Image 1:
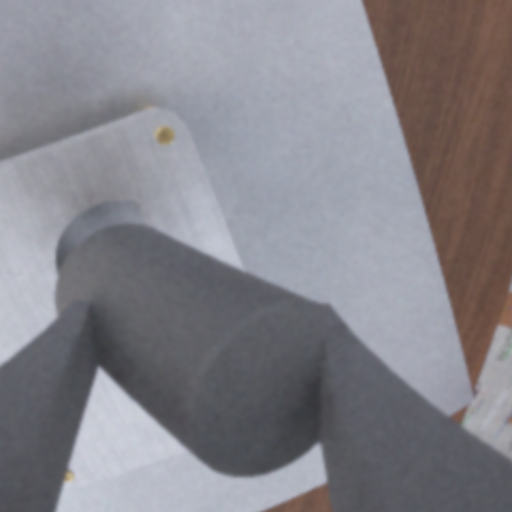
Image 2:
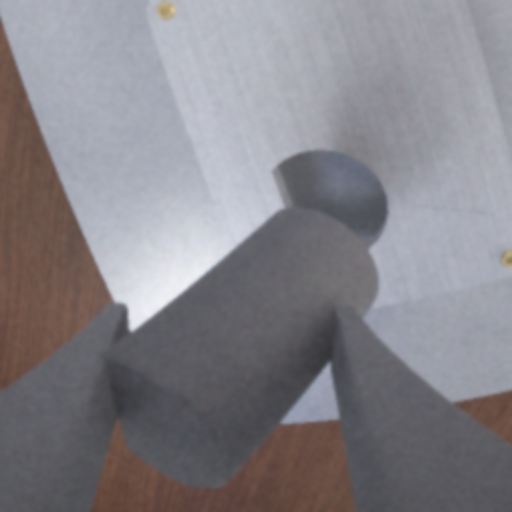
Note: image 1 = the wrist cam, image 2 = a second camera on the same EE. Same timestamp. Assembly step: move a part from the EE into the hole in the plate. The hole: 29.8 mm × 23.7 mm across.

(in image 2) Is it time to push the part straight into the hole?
No. Swing the part's tail end 16° right and 10° toward the camera, pivoting on its tip. Turn it 19° counterclockwise, as seen from its tail end. Shift the part 3 mm left and 2 mm toward the camera. Then guide it straight in.
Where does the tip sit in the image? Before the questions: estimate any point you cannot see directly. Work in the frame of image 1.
[122, 290]
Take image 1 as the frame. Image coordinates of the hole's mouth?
[121, 261]
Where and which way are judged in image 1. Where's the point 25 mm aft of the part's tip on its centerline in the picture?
[186, 335]
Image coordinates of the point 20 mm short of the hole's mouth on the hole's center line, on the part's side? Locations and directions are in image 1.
[132, 300]
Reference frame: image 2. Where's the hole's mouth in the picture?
[323, 208]
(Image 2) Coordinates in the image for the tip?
[315, 265]
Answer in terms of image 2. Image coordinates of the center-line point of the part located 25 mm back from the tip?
[246, 337]
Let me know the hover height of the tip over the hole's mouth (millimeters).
20 mm
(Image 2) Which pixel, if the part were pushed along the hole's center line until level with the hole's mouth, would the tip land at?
[331, 219]
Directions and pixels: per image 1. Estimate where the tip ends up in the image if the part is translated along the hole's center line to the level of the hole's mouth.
[112, 250]
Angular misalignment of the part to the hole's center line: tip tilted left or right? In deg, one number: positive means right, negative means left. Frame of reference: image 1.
-19
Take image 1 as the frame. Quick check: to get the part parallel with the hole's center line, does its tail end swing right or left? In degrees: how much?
Left, 19°
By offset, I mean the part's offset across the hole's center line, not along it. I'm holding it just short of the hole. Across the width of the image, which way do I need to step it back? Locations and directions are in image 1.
To the right.
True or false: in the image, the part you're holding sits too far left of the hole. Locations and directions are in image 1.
True
